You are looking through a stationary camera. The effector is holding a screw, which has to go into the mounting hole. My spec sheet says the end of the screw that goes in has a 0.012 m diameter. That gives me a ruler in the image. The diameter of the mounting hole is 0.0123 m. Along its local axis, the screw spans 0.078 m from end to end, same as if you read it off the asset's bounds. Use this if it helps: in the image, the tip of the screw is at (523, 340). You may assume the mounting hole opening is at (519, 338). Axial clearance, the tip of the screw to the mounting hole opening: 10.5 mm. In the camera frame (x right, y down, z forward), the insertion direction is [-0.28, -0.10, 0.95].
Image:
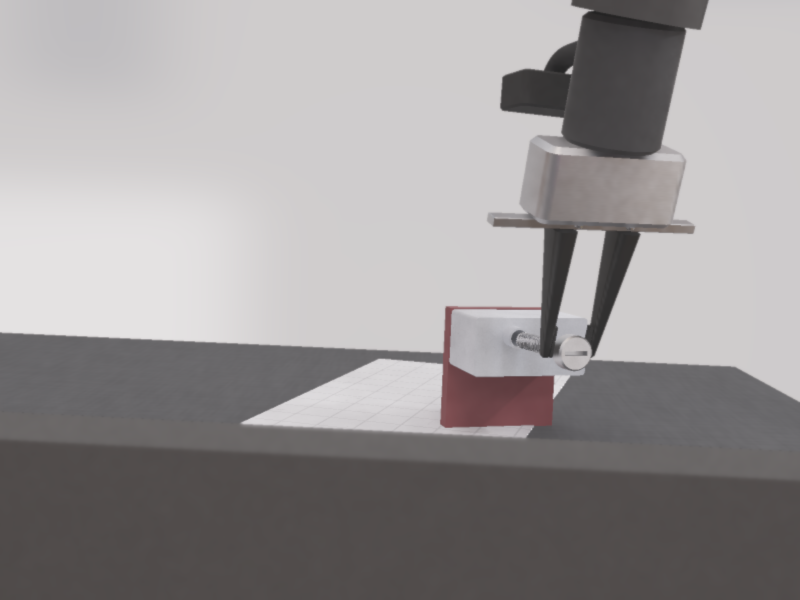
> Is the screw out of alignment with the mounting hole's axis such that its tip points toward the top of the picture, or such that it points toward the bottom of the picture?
Down
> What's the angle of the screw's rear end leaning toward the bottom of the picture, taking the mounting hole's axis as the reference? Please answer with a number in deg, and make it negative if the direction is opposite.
-2.4
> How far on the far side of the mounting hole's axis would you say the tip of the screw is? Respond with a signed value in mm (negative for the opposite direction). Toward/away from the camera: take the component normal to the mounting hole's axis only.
-1.2
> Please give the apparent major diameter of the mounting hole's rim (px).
17
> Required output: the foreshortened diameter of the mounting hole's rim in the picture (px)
16
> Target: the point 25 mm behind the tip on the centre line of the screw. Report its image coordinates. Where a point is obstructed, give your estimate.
(539, 344)
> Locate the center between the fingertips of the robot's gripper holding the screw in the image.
(566, 356)
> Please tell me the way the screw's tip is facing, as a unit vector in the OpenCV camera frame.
[-0.30, -0.07, 0.95]
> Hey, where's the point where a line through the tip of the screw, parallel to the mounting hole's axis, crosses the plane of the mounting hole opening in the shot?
(517, 338)
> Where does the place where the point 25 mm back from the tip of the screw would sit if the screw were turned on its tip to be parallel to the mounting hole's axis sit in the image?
(538, 345)
